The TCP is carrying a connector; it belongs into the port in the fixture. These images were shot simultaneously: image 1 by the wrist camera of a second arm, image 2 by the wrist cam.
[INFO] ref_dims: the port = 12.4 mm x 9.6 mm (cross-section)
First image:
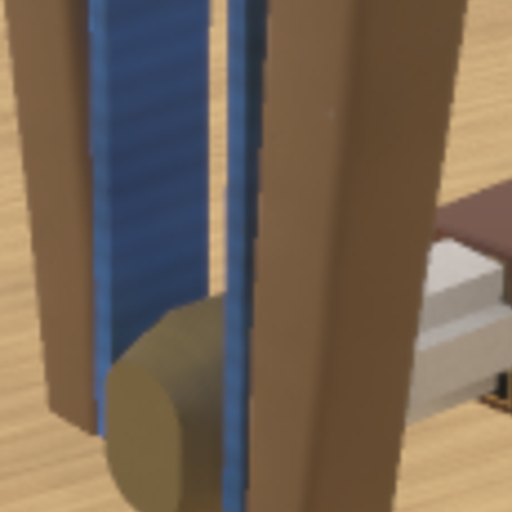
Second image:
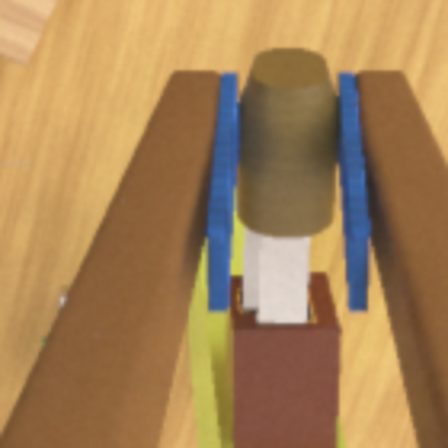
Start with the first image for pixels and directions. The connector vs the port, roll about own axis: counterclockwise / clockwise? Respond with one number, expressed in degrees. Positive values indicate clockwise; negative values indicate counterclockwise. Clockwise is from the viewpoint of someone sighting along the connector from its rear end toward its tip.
6
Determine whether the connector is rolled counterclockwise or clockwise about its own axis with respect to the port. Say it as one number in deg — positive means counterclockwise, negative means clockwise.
-6
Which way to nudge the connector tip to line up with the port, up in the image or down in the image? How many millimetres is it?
0.8 mm down
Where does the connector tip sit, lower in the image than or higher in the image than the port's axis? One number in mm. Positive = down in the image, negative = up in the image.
-0.8
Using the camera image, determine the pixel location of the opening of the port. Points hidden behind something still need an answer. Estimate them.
(477, 323)
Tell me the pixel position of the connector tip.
(474, 314)
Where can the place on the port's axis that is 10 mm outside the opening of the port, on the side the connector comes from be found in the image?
(391, 360)
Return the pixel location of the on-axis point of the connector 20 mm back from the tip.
(295, 383)
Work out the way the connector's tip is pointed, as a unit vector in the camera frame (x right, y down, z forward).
[0.74, -0.34, 0.58]
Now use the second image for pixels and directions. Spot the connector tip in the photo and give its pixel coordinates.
(282, 301)
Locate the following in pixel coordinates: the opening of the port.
(281, 299)
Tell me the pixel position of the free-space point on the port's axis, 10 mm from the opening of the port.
(282, 237)
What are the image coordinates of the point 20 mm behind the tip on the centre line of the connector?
(286, 175)
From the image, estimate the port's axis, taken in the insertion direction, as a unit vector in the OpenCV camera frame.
[-0.02, 0.91, 0.42]
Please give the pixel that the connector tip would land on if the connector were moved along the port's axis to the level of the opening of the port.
(282, 303)
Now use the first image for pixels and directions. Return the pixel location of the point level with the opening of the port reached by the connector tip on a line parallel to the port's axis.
(477, 313)
